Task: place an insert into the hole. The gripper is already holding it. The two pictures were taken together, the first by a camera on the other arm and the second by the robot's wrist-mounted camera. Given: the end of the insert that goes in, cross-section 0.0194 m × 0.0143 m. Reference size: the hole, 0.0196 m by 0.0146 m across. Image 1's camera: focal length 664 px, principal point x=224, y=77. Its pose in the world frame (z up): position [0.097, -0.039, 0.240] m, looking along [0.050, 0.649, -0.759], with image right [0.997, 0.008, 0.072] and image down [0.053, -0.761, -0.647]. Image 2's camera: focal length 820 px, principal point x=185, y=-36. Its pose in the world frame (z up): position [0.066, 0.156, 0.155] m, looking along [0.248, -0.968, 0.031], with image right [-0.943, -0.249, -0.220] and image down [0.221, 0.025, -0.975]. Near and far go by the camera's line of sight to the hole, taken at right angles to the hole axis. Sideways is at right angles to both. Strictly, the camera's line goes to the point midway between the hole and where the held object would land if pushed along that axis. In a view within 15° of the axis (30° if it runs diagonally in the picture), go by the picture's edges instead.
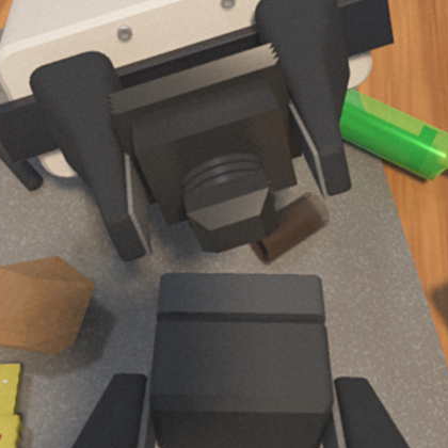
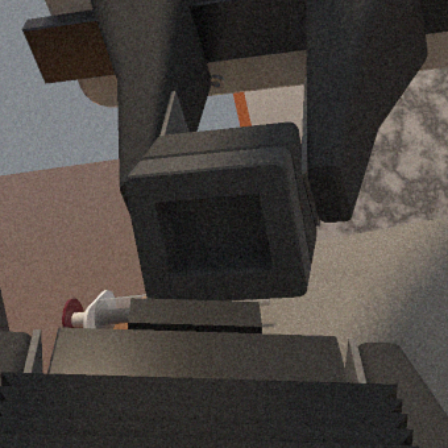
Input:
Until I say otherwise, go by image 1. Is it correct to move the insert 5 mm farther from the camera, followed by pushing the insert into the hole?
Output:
Not yet. That move goes the wrong way. Tilt the insert's rear end 12 deg right and 6 deg closer to the camera, pivoting on its tip. Turn it 13 deg counterclockwise, as seen from its rear end. Move the insert 5 mm closer to the camera. Then slide it straight in.
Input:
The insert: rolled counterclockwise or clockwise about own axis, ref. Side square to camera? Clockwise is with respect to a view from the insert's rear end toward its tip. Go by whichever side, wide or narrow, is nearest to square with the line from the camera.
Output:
clockwise
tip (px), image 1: x=238, y=234
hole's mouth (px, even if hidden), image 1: x=239, y=306
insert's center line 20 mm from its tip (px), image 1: x=221, y=172
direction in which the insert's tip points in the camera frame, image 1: [0.20, 0.58, -0.79]
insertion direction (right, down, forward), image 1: [-0.01, 0.68, -0.73]
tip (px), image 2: x=193, y=324
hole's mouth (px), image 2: x=213, y=236
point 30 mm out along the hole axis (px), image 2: x=171, y=330
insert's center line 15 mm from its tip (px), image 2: x=193, y=392
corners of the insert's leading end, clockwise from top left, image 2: x=157, y=298, x=231, y=301, x=228, y=349, x=155, y=347
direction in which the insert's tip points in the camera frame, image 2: [0.01, -0.21, 0.98]
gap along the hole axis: 20 mm
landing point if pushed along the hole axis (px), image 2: x=218, y=262
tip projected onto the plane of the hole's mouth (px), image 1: x=239, y=318
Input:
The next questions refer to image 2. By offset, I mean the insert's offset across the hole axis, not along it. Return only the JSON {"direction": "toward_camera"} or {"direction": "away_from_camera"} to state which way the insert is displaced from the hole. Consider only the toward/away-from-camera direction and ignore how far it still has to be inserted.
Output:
{"direction": "away_from_camera"}
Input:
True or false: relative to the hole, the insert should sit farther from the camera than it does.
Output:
False
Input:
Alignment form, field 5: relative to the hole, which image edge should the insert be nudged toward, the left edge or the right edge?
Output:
Left edge
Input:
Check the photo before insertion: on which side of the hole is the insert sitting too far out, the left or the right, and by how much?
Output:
The right, 3 mm
